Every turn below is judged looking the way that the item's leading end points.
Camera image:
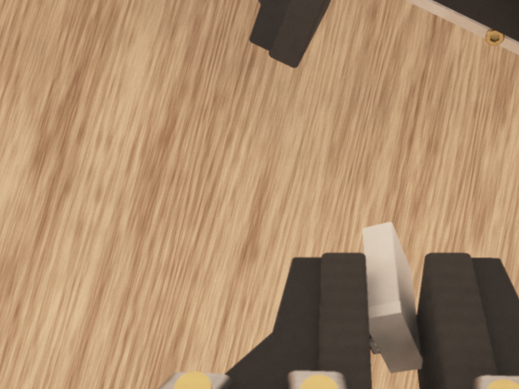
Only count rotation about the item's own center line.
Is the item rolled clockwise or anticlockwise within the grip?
anticlockwise
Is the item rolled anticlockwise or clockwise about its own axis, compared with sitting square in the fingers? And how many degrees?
anticlockwise, 18.6°
